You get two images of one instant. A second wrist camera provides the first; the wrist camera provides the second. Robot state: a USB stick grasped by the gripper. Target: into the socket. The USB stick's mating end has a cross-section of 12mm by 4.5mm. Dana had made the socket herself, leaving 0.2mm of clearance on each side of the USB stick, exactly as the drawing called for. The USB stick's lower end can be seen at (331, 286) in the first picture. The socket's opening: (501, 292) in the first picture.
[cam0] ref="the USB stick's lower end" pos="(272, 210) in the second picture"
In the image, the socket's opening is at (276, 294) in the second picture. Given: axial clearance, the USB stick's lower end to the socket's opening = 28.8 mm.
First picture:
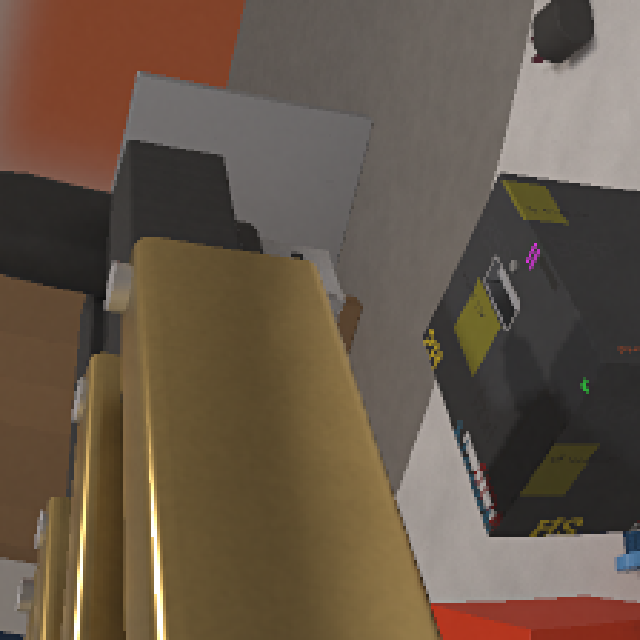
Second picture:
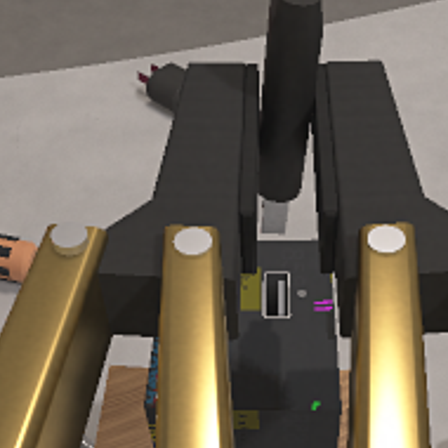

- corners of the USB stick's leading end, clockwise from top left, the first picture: (328, 249), (346, 301), (333, 325), (316, 272)
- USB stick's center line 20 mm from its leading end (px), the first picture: (201, 263)
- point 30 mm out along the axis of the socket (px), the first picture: (321, 271)
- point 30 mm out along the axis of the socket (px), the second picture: (275, 197)
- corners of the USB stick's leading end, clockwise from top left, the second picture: (261, 187), (284, 188), (285, 235), (260, 233)
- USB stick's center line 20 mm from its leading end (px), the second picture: (281, 135)
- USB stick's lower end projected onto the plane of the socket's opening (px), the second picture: (274, 303)
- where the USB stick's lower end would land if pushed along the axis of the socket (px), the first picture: (505, 305)
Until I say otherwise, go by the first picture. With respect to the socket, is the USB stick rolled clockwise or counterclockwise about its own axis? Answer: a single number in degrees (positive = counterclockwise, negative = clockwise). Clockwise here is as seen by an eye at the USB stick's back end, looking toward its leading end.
0
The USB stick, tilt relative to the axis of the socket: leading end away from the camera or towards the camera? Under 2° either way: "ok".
away
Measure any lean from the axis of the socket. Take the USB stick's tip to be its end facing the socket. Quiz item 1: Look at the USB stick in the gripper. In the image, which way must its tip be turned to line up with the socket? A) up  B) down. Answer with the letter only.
A
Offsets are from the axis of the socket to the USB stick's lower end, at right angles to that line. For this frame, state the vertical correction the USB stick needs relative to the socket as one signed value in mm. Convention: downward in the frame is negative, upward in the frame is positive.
+2.0 mm
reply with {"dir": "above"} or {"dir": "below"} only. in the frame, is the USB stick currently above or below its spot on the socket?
{"dir": "below"}
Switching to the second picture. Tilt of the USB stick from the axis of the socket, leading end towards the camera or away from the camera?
away
